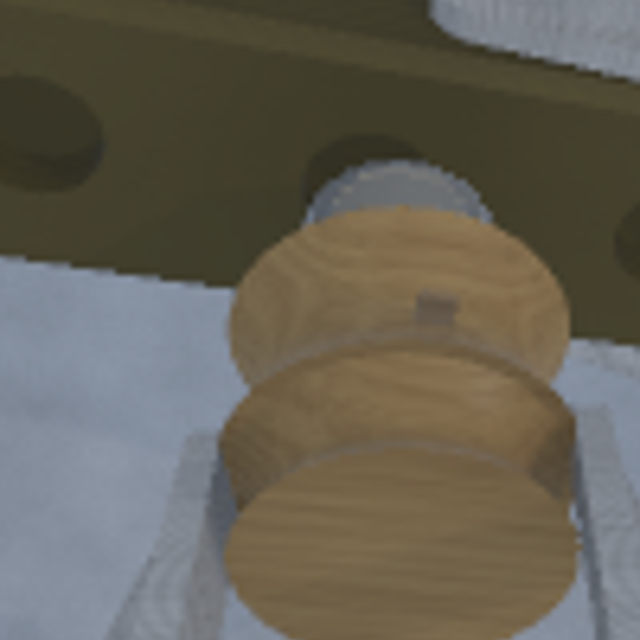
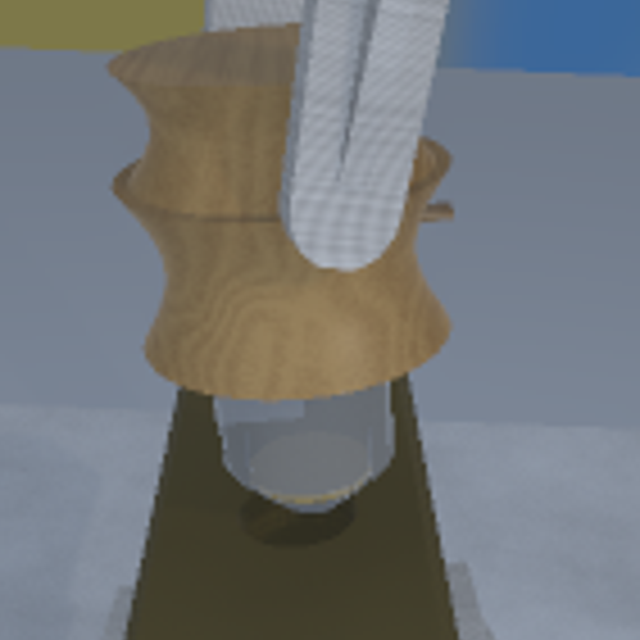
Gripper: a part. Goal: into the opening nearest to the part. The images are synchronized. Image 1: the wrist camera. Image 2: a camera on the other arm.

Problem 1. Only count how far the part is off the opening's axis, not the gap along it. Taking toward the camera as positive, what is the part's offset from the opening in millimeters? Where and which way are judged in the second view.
3.1 mm
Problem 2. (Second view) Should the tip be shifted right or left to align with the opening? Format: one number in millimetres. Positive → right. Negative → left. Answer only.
-2.5
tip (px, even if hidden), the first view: [397, 196]
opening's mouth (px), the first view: [369, 190]
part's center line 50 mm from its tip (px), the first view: [402, 508]
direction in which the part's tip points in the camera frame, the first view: [-0.03, -0.76, 0.65]
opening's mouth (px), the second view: [297, 512]
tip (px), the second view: [313, 500]
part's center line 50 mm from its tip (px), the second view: [277, 122]
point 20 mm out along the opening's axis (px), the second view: [284, 388]
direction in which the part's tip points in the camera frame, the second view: [0.06, 0.79, 0.60]
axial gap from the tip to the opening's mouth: 3.8 mm
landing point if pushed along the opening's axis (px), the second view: [315, 522]
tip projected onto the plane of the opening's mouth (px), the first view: [396, 177]
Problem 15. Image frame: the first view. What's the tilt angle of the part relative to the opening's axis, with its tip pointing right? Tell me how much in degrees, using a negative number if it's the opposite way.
0
